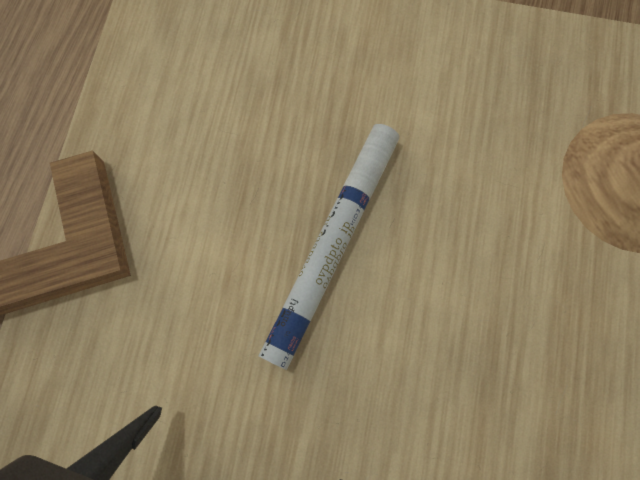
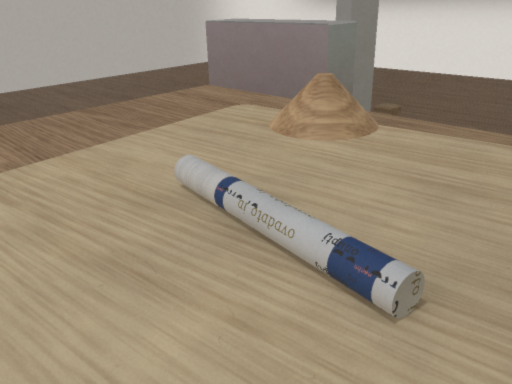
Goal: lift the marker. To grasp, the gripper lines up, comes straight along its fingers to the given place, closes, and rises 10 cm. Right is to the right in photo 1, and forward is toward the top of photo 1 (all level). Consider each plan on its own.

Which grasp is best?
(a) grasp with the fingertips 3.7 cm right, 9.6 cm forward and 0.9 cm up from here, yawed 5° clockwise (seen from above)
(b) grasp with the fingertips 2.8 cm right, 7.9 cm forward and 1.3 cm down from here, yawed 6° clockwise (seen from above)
(b)

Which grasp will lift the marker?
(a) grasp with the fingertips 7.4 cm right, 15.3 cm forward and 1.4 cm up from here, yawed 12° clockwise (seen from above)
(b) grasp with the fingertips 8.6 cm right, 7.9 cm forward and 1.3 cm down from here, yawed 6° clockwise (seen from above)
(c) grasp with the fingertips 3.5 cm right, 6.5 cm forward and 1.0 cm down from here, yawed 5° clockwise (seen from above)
(c)

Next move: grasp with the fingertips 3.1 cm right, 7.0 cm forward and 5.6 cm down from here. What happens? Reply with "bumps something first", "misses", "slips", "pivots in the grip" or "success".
bumps something first

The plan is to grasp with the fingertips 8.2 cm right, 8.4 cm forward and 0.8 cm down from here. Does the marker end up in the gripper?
No.

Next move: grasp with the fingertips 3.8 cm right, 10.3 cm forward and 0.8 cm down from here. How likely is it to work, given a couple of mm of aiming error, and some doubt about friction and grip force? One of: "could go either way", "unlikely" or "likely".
could go either way
